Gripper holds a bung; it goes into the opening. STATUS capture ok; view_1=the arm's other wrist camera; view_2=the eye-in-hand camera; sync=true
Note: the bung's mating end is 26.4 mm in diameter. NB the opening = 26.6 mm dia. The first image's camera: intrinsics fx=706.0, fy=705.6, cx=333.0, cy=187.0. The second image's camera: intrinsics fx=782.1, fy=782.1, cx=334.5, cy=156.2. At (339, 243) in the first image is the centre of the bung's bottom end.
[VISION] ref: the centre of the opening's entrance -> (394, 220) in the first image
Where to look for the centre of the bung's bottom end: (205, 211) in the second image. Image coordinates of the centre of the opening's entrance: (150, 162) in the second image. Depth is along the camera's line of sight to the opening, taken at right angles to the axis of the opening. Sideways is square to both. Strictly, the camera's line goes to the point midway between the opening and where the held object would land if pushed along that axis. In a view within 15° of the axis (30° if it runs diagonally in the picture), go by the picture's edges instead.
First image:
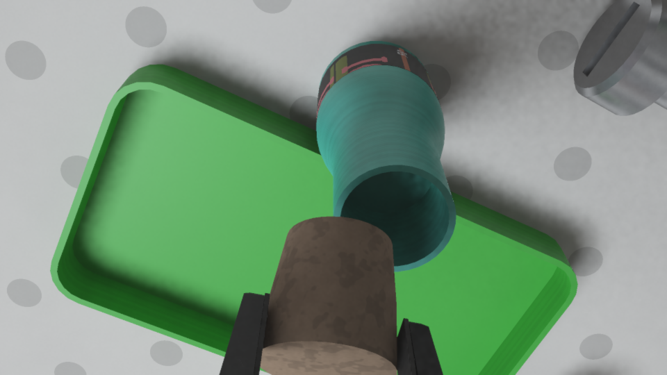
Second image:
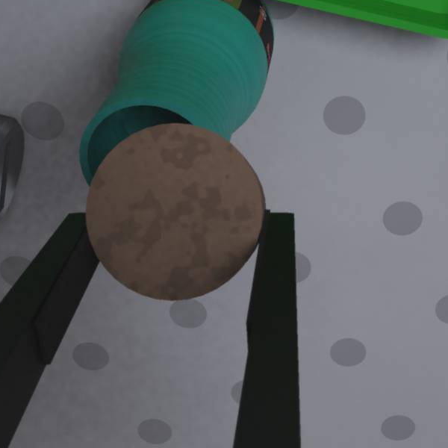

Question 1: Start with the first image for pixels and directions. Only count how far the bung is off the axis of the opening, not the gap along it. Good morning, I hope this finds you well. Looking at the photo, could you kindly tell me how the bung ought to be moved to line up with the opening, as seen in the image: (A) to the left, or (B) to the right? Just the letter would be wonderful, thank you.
B
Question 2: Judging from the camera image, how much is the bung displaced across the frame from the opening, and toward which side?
13.1 mm toward the left
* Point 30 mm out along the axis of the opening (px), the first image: (406, 292)
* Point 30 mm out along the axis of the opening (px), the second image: (114, 239)
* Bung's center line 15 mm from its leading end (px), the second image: (189, 211)
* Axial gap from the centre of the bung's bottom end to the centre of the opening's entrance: 18.0 mm
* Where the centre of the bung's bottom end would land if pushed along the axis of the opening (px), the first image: (338, 204)
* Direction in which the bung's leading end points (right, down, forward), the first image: [0.10, -0.84, 0.54]
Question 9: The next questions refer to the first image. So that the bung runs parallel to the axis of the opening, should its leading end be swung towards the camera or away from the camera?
Away
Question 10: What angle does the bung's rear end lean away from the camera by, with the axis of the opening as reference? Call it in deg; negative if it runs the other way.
30
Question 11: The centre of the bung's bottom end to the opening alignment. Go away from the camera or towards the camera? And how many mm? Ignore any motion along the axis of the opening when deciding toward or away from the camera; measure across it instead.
5.8 mm away
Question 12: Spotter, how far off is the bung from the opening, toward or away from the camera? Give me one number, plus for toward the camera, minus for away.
+5.8 mm
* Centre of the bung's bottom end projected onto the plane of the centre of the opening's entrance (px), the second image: (217, 168)
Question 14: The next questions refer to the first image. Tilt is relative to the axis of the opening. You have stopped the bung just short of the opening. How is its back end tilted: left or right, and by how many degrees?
Left, 9°
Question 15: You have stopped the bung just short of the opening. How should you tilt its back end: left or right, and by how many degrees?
Right, 9°
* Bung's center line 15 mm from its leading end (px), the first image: (332, 307)
